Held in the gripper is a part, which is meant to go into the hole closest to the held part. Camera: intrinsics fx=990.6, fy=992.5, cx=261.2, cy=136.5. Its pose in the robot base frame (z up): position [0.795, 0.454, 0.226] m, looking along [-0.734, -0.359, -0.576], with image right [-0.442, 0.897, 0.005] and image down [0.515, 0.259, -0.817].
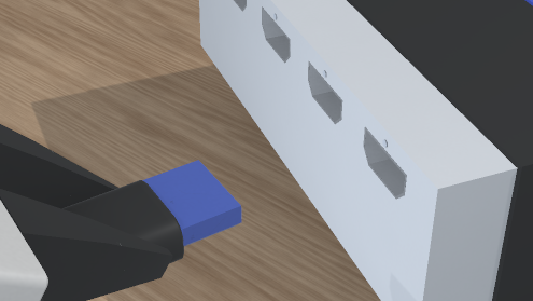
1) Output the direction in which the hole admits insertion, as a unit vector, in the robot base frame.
[-0.75, 0.67, 0.00]
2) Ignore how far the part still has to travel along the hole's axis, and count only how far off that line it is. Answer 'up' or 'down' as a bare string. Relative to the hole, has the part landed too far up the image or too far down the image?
up
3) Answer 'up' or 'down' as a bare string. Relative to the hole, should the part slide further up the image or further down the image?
down
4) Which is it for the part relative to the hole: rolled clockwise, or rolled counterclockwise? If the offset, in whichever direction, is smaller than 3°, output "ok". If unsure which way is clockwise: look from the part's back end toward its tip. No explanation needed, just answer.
ok
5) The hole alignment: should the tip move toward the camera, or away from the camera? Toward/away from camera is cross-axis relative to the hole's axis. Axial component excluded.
Away
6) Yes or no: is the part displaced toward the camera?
Yes
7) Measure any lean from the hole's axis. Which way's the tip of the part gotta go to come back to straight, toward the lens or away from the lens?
Toward
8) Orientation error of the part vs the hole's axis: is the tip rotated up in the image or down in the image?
Up
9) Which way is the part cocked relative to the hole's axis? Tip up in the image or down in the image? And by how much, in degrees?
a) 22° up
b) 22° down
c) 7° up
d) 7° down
c
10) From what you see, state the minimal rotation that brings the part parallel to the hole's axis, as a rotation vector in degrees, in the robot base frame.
[-1, -1, -9]
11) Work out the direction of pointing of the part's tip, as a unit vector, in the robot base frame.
[-0.84, 0.54, 0.02]
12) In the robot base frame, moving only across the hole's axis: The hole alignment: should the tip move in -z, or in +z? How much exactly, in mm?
-z, 4 mm
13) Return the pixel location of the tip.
(220, 195)
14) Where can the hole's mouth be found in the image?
(383, 166)
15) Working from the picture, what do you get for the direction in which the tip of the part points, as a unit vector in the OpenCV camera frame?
[0.86, -0.31, 0.41]
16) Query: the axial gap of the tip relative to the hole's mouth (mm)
45 mm
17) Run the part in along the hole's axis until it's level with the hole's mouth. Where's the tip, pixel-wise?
(385, 154)
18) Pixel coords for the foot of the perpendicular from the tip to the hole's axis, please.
(220, 206)
